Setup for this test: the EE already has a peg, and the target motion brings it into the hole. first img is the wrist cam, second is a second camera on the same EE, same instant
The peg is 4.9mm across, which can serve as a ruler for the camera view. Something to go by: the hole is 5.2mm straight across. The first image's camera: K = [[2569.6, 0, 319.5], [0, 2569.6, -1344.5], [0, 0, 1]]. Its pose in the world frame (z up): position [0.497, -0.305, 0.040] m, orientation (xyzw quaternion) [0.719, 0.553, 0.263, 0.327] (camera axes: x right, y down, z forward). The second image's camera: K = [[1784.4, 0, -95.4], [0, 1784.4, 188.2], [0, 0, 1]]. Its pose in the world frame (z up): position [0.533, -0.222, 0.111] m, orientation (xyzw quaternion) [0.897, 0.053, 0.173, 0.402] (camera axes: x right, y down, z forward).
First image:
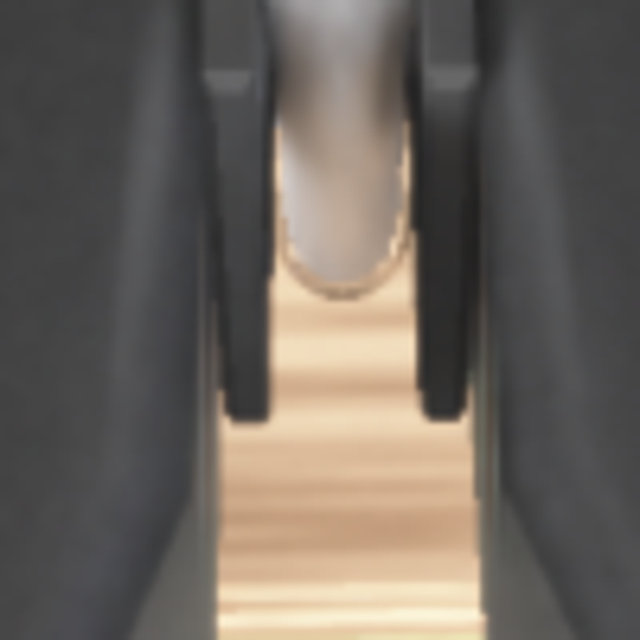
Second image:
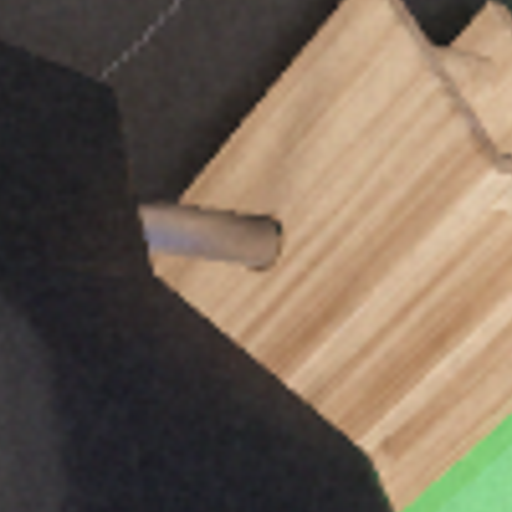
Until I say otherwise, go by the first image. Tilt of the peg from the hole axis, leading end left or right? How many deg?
0°

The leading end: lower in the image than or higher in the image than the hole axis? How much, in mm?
0.0 mm
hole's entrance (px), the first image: (342, 218)
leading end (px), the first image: (342, 217)
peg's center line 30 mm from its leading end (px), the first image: (339, 61)
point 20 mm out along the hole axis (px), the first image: (340, 123)
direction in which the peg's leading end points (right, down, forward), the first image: [0.01, 0.65, 0.76]
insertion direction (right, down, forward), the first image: [0.01, 0.65, 0.76]
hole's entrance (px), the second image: (261, 241)
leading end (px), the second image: (260, 240)
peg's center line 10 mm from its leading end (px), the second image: (178, 229)
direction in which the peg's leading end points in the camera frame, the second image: [0.85, 0.12, 0.51]
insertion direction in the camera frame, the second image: [0.85, 0.12, 0.51]
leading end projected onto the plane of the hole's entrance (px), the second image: (261, 241)
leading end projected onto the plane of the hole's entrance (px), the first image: (342, 218)
